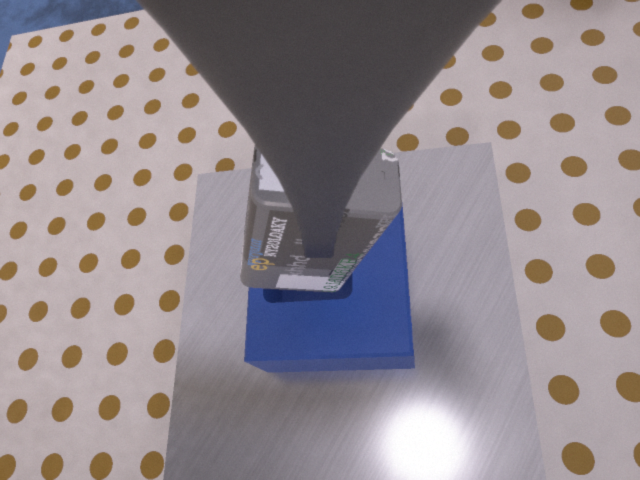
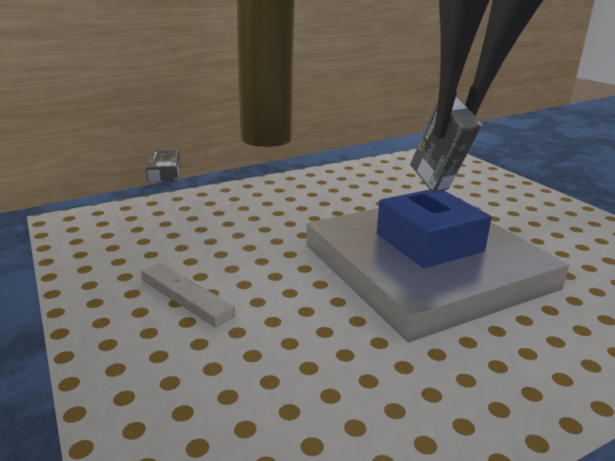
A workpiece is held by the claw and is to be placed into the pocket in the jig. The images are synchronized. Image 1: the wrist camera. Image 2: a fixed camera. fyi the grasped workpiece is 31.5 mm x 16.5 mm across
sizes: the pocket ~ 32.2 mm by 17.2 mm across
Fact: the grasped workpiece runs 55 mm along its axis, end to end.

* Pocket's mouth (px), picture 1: [307, 277]
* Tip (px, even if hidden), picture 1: [292, 265]
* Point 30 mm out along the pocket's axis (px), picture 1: [285, 245]
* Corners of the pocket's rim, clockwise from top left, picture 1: [264, 258], [351, 251], [352, 298], [262, 303]
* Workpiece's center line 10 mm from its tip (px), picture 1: [296, 253]
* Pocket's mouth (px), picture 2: [429, 203]
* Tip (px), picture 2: [429, 176]
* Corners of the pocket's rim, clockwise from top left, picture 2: [406, 197], [424, 193], [453, 209], [433, 213]
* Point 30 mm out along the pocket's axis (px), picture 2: [434, 164]
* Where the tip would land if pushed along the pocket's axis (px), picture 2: [425, 204]
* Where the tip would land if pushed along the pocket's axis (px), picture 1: [307, 285]
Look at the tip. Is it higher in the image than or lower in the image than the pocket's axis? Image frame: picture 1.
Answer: Lower
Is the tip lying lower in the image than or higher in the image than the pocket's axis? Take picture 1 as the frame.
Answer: Lower
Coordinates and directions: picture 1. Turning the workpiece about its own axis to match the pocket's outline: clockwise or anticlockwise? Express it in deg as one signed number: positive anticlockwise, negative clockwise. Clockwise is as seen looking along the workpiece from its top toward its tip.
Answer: 0
